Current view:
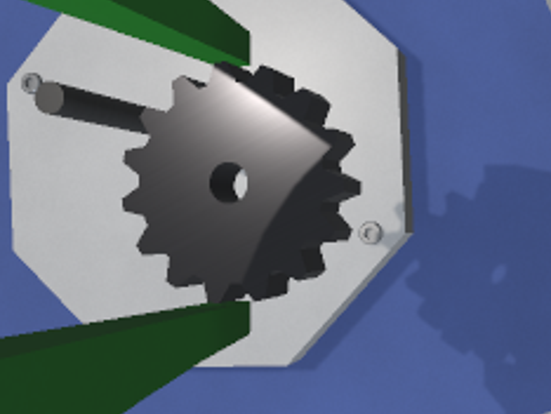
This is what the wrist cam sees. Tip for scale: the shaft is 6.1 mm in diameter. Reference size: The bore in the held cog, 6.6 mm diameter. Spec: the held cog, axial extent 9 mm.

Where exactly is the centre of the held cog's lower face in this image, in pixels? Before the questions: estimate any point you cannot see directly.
[252, 185]
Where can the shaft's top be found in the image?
[49, 97]
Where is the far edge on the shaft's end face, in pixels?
[34, 94]
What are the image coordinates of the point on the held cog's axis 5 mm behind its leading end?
[239, 184]
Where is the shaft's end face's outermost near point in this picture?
[63, 100]
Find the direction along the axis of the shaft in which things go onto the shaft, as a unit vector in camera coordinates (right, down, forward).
[0.22, 0.00, 0.98]
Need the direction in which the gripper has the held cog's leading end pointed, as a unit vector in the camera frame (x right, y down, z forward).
[0.26, 0.00, 0.97]
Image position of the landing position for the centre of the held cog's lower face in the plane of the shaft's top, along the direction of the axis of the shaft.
[259, 186]
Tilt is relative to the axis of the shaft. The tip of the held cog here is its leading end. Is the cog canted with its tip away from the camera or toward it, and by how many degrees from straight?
Tip toward the camera, 2°
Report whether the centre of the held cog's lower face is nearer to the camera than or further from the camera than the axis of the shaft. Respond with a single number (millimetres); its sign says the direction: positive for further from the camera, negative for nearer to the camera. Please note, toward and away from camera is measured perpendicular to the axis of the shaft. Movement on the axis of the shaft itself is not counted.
-44
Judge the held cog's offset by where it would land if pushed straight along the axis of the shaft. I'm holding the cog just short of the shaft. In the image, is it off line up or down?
down
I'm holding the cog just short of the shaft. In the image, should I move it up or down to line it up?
up
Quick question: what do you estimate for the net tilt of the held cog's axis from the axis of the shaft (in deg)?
2°
